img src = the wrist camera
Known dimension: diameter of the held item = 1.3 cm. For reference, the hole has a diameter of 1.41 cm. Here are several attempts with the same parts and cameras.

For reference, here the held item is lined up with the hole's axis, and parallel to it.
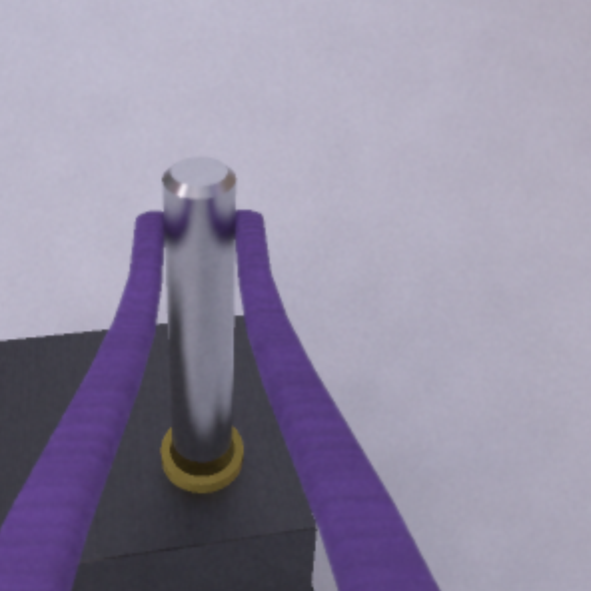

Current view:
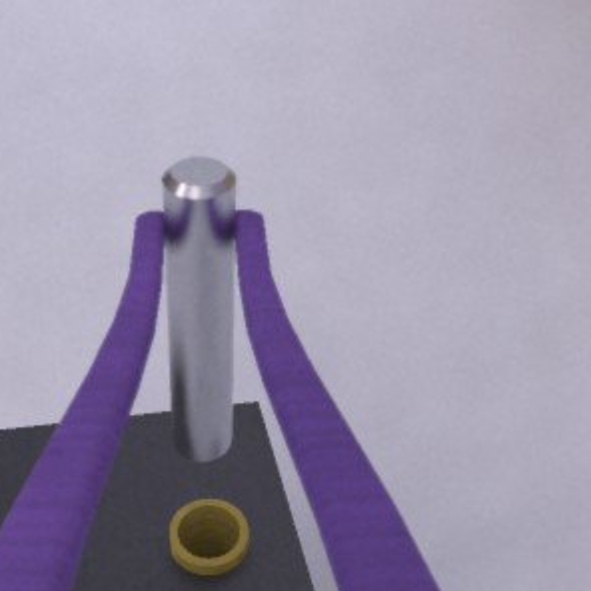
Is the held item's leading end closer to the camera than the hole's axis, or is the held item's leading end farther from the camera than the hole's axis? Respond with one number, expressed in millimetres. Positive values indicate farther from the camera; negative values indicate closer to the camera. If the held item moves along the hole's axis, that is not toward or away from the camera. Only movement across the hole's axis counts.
1

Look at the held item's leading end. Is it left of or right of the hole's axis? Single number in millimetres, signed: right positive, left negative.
-1

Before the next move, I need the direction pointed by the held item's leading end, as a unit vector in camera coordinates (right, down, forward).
[0.00, 0.89, 0.46]

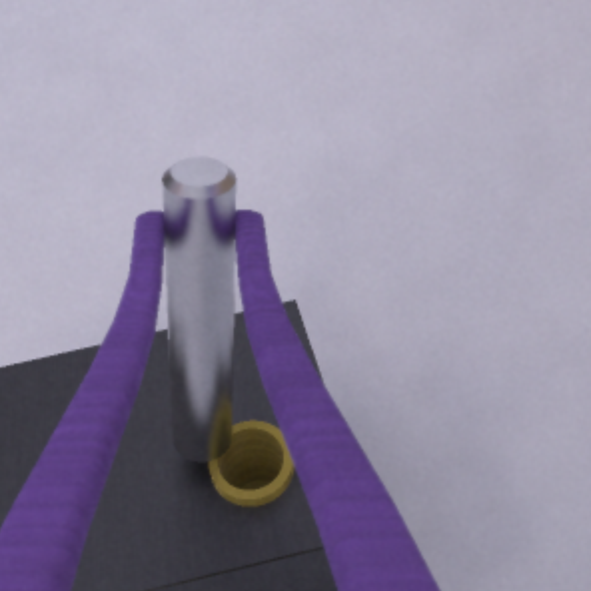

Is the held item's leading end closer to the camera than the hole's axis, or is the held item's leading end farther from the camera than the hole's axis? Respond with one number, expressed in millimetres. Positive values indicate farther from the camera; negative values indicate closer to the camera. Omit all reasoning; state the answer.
6

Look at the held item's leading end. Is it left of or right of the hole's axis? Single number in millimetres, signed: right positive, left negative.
-9

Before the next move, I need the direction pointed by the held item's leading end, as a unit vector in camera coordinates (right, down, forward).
[0.00, 0.89, 0.46]

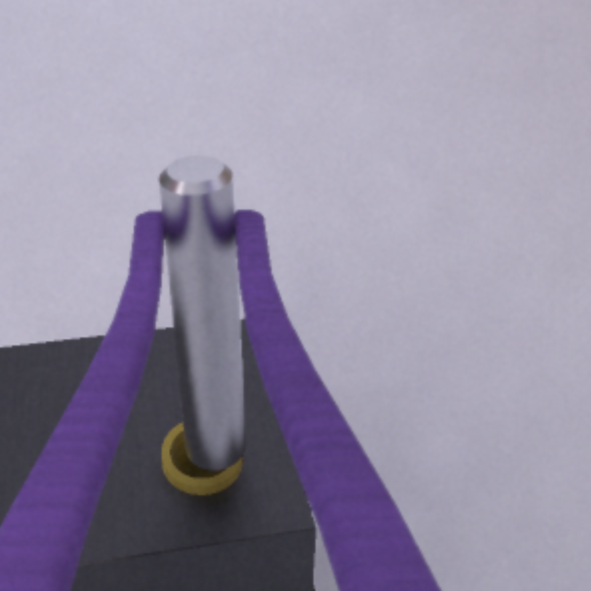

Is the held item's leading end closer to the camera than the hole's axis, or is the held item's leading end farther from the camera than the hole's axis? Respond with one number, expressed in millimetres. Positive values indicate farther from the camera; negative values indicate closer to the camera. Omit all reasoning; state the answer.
-3

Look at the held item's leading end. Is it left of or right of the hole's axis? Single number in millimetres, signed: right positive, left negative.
3

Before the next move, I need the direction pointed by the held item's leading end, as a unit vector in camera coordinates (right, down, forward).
[0.05, 0.91, 0.42]

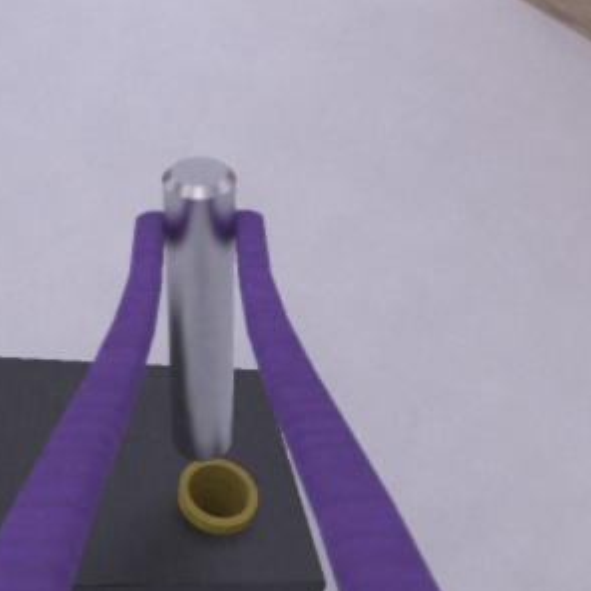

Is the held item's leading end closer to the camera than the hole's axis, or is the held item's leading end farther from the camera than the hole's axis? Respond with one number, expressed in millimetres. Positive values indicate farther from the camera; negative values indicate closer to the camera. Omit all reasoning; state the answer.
-1

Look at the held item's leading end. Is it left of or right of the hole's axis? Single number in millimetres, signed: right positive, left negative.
-6

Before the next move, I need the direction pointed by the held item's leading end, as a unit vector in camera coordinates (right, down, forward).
[0.00, 0.89, 0.46]
